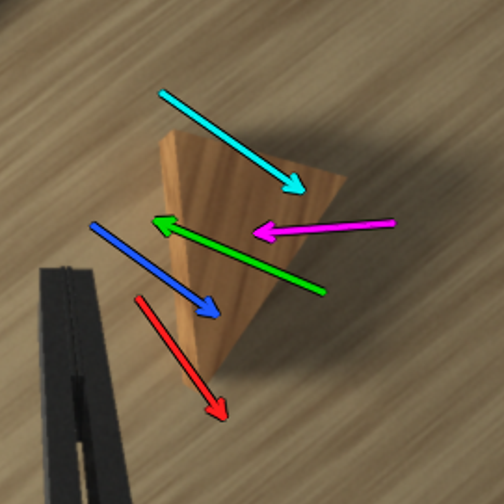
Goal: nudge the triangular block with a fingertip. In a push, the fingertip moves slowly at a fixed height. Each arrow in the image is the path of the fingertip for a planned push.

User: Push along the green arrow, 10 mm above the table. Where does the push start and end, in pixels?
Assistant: From [323, 292] to [156, 220]

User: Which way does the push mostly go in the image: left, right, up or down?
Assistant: left

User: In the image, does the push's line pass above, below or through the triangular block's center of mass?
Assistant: Below it

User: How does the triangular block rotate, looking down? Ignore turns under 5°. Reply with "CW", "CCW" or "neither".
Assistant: CW
